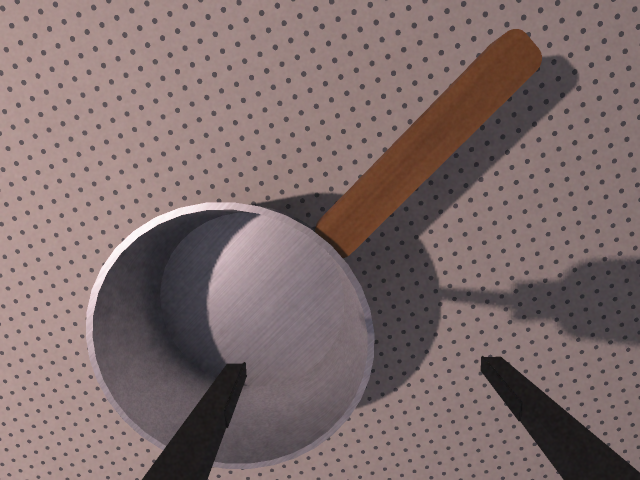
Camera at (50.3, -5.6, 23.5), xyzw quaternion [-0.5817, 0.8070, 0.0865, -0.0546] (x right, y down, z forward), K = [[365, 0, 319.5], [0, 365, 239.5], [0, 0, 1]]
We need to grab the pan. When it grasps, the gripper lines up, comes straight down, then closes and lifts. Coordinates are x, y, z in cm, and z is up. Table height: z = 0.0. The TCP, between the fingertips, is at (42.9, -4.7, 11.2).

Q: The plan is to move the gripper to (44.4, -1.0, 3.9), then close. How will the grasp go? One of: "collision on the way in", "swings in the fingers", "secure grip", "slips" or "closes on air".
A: collision on the way in
